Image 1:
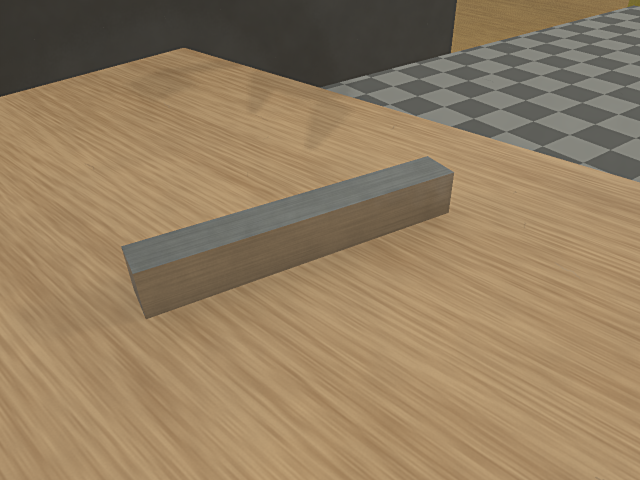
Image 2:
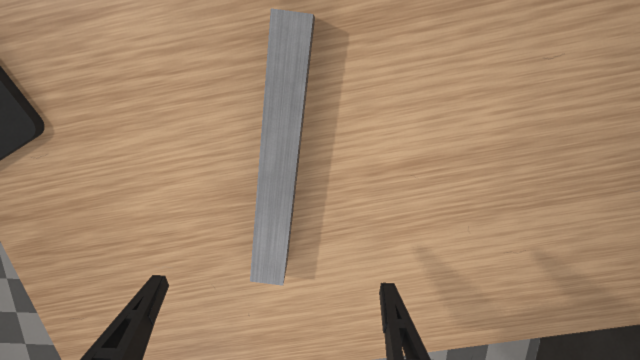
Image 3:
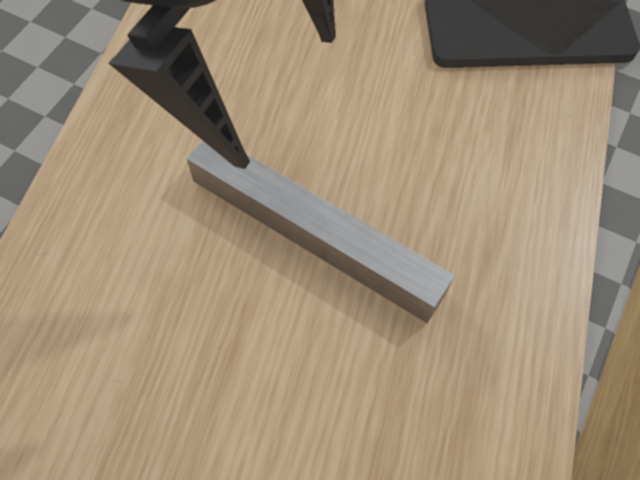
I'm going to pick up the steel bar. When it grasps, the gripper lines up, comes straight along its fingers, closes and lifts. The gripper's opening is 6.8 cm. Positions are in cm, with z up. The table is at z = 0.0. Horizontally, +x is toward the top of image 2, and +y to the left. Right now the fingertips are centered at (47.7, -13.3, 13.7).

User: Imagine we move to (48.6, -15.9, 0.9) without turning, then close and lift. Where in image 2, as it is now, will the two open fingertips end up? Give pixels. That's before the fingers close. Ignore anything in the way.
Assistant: (288, 149) and (398, 152)

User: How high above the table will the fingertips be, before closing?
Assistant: 0.9 cm

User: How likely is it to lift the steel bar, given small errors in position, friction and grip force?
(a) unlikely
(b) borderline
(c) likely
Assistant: a

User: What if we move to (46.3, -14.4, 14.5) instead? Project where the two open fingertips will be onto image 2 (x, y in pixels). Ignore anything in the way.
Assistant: (198, 331) and (416, 339)

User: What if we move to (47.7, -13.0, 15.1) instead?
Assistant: (139, 306) and (375, 314)
